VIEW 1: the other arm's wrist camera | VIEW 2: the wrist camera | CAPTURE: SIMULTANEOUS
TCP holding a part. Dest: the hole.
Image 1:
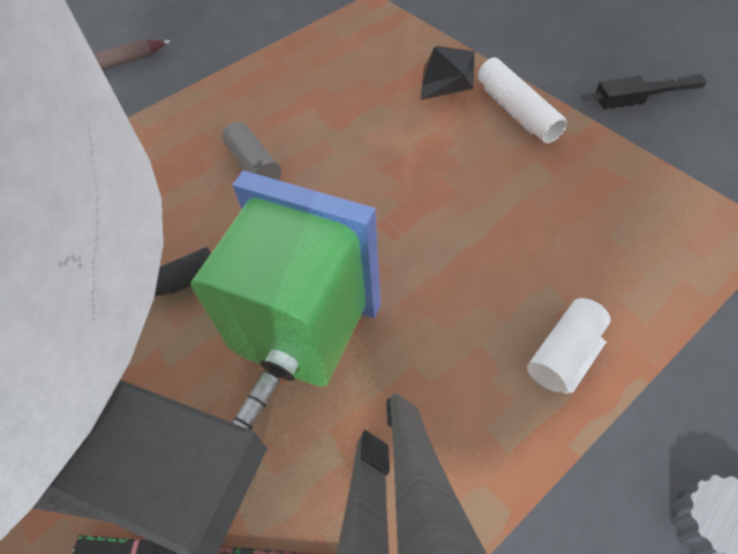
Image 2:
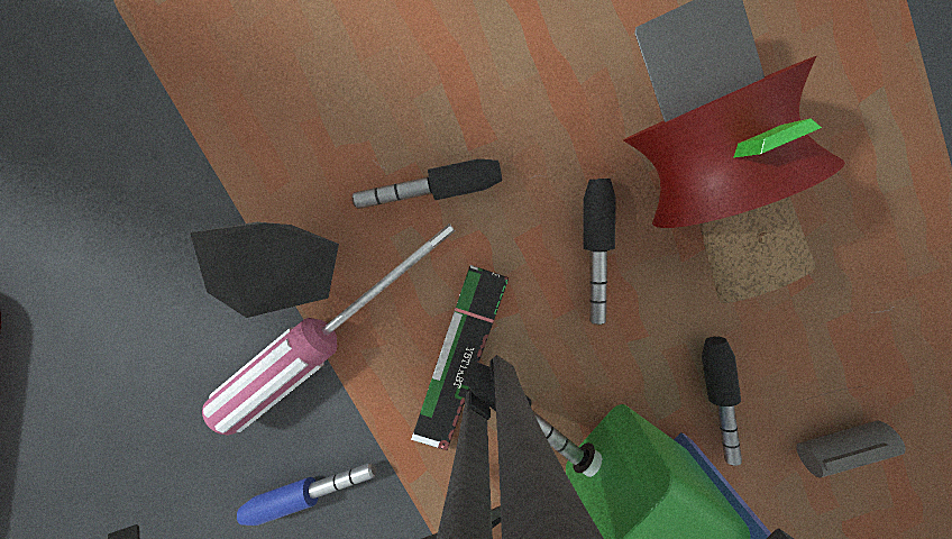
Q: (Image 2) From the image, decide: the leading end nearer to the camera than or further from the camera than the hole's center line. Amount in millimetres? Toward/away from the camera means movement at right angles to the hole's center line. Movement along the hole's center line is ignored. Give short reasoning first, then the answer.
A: Image 2: leading end at (579, 458), hole at (583, 457)
Image 1: leading end at (273, 375), hole at (277, 370)
Let g be the gap along the axis, d the offset away from image 2's camera, and s the offset downward in image 2
s ≈ 1.2 mm
In image 2 it looks 1.2 mm out along the axis: 0.85 g + 0.52 d = 1.2
In image 1 it looks -0.5 mm across the axis (right is positive): 0.69 d + 0.72 s = -0.5
Solving: g = 2.6 mm, d = -2.0 mm
So: 2.0 mm nearer

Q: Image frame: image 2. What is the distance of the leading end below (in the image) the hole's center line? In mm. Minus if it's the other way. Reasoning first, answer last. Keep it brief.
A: Leading end at (579, 458), hole at (583, 457)
Gap along the axis ≈ 2.6 mm
Pushed straight in, it lands at (584, 462)
Its miss has a component of 3.1 px toward the bottom of the picture
Scale that way ≈ 2.67 px/mm
Offset = 3.1 / 2.67 = 1.2 mm
So: +1.2

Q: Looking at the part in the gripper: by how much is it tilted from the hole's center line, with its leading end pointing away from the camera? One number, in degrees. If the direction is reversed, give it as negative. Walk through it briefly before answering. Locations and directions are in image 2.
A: If it were straight, the part would be seen about 59° from end-on
It's seen about 58° from end-on
Its tail end leans 59 - 58 = 1° nearer to the camera, so its leading end points further from the camera
So: +1

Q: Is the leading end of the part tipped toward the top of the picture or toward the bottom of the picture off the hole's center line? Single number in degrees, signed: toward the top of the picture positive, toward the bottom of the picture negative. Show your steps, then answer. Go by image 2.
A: Leading end at (579, 458)
50 mm back along its center line: (480, 378)
If it were straight, that would be at (475, 385)
The difference has a component of 8.7 px toward the top of the picture
At about 2.77 px/mm, that's 8.7 / 2.77 = 3.1 mm
Its tail end leans asin(3.1 / 50) = 4° that way, so its leading end points toward the bottom of the picture
So: -4
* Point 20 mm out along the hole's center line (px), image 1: (246, 428)
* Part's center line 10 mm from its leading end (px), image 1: (255, 403)
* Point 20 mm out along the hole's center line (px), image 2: (543, 429)
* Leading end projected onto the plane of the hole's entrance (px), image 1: (277, 368)

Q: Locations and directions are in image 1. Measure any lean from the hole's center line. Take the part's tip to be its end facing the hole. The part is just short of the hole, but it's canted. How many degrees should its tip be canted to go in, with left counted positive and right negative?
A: +4°

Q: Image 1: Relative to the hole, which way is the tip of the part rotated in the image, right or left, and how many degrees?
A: Right, 4 degrees

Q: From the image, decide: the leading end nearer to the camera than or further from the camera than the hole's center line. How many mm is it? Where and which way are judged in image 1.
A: 2.2 mm nearer

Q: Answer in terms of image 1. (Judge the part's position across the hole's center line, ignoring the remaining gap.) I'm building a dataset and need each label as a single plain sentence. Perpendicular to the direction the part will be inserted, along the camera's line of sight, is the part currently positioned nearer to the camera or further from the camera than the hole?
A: It is positioned nearer to the camera.
